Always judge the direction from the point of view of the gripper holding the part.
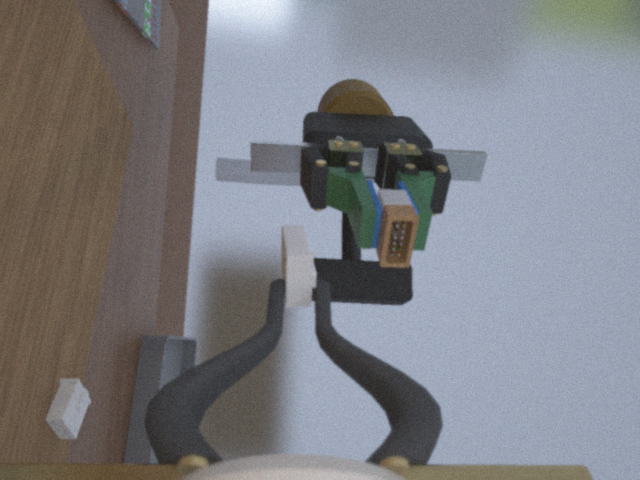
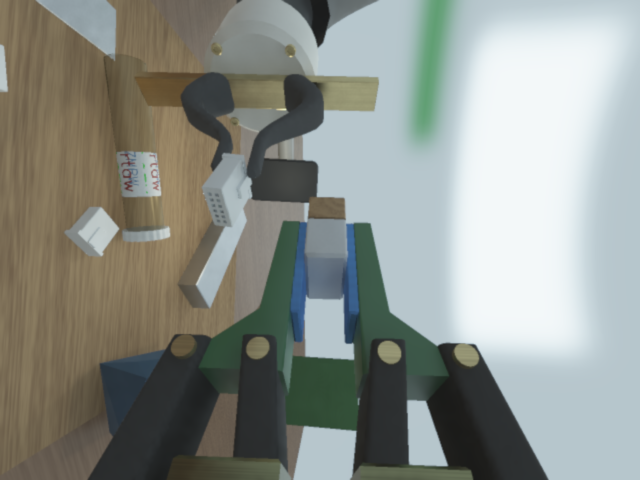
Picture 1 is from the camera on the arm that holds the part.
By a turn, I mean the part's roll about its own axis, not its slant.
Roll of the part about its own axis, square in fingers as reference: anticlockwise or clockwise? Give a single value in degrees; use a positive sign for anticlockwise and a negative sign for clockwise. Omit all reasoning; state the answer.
0

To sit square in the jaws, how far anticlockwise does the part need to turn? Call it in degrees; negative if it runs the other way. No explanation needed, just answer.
0
